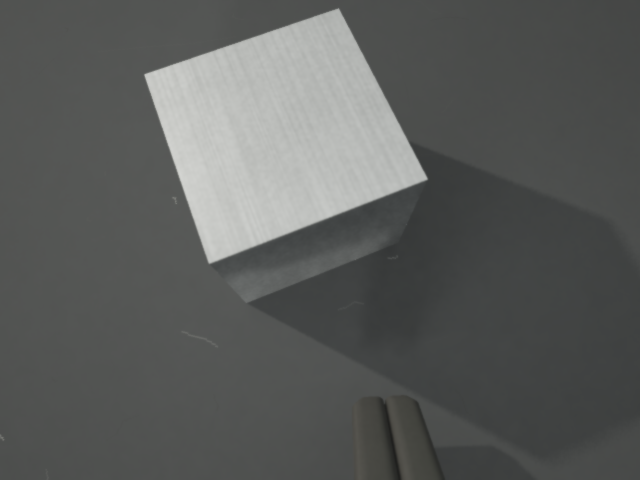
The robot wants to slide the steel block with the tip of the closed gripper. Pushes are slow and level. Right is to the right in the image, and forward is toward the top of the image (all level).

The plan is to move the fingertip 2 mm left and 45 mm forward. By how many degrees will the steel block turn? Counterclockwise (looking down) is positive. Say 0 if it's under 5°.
28
